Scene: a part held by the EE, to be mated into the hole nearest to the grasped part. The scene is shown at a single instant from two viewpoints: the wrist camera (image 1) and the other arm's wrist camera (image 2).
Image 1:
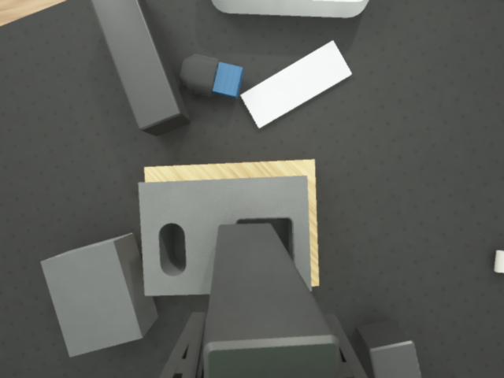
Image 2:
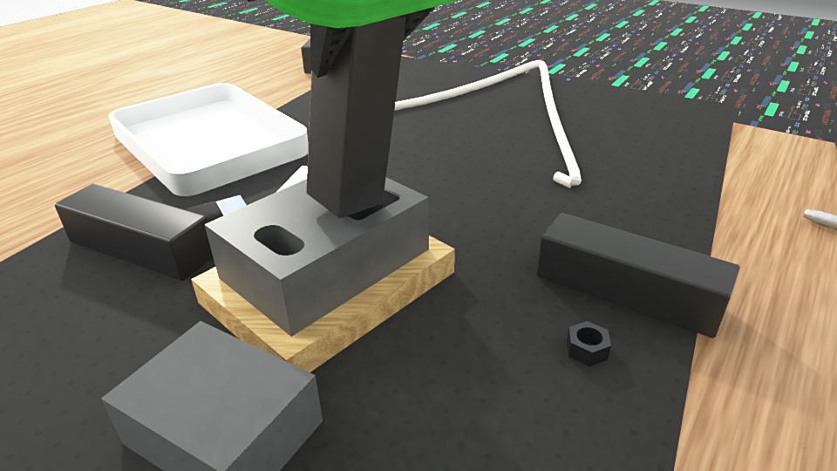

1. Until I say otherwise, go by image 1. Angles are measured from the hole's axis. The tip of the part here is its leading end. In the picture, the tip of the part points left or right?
left
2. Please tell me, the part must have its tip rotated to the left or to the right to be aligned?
To the right.
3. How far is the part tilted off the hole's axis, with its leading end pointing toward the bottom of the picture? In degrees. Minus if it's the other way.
-6
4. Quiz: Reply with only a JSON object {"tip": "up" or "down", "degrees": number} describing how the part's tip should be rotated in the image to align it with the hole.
{"tip": "down", "degrees": 6}
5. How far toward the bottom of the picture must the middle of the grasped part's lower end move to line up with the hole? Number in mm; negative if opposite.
-0.5
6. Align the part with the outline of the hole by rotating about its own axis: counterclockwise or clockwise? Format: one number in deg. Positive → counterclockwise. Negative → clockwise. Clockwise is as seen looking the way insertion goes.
2
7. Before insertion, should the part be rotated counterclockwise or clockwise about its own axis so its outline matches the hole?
Counterclockwise
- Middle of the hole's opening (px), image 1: (265, 246)
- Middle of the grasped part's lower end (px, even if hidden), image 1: (245, 249)
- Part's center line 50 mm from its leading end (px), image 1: (255, 307)
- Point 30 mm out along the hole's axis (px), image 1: (265, 265)
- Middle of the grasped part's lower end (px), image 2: (344, 199)
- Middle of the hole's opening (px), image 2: (360, 198)
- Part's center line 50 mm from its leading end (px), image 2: (353, 91)
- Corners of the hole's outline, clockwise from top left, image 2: (319, 199), (363, 178), (401, 197), (358, 220)
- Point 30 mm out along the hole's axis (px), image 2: (355, 138)
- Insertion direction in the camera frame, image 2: [0.02, 0.82, 0.57]
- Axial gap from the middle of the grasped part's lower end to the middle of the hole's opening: 3.6 mm
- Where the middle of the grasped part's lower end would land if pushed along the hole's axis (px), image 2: (345, 206)
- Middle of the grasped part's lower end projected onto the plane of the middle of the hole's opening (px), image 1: (245, 247)
